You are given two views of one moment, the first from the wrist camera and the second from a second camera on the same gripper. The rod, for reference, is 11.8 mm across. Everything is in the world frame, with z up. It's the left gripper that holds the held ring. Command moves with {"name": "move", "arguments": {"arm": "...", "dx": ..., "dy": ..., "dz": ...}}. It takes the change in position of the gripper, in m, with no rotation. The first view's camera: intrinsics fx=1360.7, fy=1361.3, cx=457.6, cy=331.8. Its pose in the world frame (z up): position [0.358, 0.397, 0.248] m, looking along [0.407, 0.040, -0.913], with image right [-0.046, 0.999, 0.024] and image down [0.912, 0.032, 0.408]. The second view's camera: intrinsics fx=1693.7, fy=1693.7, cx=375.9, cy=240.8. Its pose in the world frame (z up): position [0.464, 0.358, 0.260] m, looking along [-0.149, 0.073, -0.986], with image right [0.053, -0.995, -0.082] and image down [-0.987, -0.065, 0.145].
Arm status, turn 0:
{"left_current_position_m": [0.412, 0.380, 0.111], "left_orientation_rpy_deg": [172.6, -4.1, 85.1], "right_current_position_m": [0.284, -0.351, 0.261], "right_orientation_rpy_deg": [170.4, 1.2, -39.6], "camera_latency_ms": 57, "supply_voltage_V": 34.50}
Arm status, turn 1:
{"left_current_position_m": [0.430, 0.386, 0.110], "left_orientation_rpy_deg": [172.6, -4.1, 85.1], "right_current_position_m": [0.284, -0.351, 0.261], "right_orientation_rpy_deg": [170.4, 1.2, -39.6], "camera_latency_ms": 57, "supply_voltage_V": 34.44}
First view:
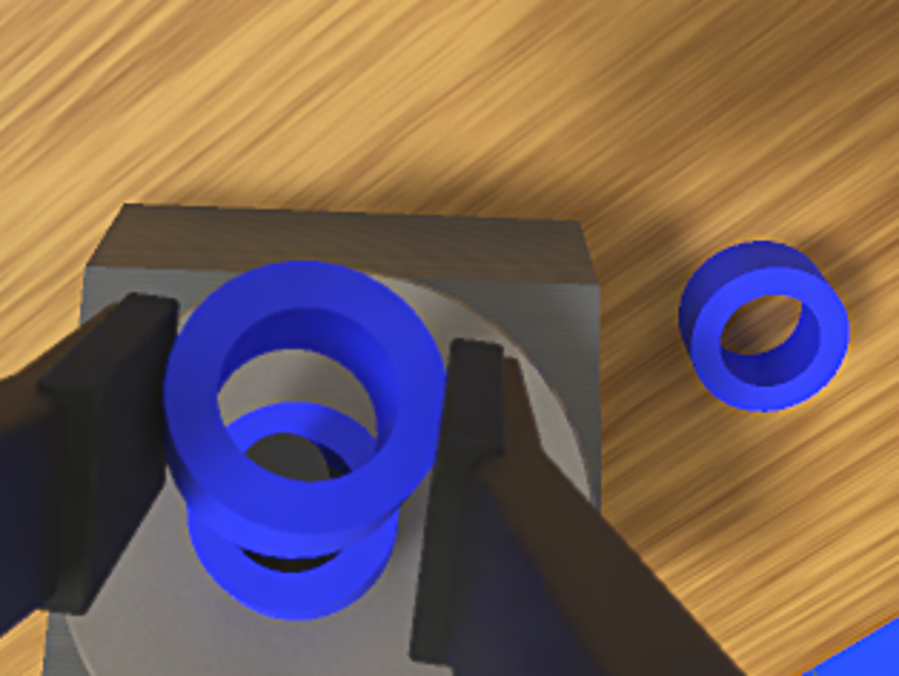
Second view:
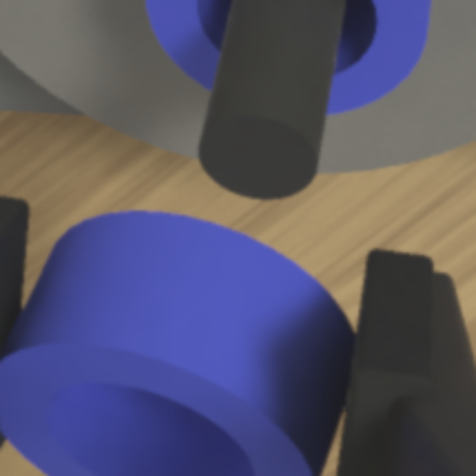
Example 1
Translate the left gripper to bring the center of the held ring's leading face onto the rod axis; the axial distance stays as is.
{"name": "move", "arguments": {"arm": "left", "dx": 0.002, "dy": -0.003, "dz": 0.002}}
